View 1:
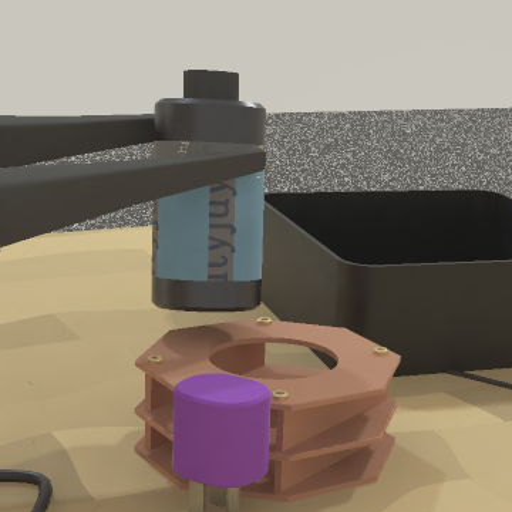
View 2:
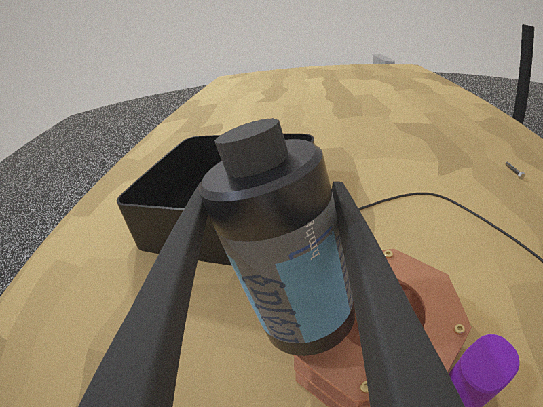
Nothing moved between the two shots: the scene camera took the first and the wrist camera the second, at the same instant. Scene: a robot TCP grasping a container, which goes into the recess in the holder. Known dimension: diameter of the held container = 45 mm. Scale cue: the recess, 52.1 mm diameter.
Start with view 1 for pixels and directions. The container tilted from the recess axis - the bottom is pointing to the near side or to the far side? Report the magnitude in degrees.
near side, 11°

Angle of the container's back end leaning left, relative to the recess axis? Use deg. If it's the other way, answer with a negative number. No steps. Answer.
0

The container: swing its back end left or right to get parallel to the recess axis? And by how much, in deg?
0°

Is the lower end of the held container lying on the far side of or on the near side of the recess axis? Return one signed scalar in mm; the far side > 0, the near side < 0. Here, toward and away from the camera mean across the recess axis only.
29.3

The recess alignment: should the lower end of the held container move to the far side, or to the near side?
near side
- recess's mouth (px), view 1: (273, 357)
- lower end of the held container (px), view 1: (206, 307)
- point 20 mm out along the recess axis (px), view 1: (275, 309)
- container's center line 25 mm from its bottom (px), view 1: (207, 247)
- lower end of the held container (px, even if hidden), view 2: (310, 320)
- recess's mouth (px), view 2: (381, 310)
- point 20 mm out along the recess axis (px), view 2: (386, 287)
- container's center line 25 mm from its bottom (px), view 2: (299, 285)
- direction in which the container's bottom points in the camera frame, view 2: [0.28, 0.85, 0.45]
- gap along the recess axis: 11.5 mm
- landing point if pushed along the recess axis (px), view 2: (311, 331)
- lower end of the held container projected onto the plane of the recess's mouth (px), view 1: (205, 333)

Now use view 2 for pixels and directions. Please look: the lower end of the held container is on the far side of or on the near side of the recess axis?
near side

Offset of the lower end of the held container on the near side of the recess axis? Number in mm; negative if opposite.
17.9
